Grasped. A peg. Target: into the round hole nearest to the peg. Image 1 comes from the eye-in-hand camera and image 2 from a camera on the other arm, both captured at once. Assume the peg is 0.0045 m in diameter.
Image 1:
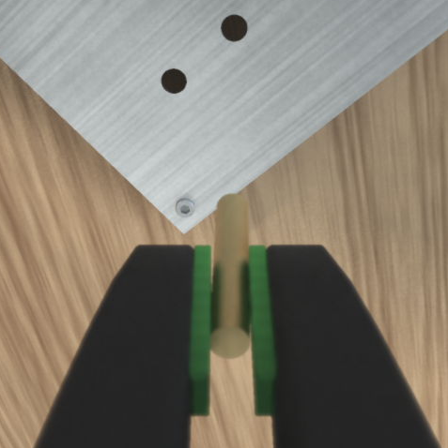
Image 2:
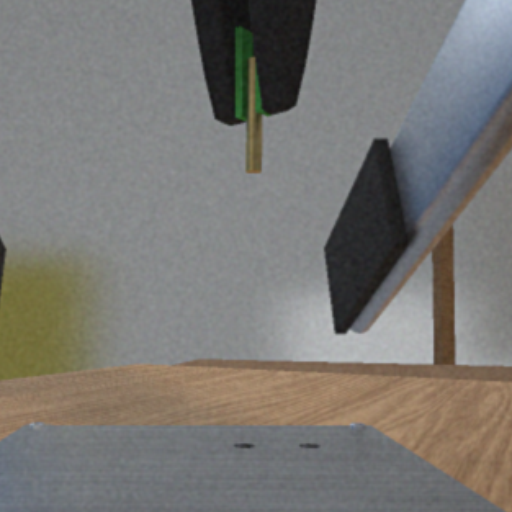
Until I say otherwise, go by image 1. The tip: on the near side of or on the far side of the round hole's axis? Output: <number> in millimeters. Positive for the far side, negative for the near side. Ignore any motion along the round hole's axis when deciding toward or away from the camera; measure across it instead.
+3.0

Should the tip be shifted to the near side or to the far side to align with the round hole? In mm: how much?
near side, 3.0 mm

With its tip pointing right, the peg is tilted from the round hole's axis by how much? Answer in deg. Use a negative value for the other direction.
+1

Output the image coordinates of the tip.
[232, 207]

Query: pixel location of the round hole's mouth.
[234, 28]

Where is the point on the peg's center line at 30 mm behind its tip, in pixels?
[229, 337]

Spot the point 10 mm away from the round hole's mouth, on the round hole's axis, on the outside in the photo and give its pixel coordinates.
[234, 42]

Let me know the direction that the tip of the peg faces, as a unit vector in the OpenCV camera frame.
[0.02, -0.58, 0.81]

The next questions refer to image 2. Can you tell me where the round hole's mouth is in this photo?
[244, 445]

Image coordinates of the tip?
[253, 171]

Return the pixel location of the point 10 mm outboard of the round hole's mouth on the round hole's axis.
[244, 408]

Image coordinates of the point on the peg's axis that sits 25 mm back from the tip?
[255, 81]

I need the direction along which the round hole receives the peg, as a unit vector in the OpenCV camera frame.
[0.00, 1.00, -0.03]

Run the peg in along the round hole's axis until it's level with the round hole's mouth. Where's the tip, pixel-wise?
[255, 444]

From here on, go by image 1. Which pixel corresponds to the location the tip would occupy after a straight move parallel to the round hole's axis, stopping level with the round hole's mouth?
[227, 42]
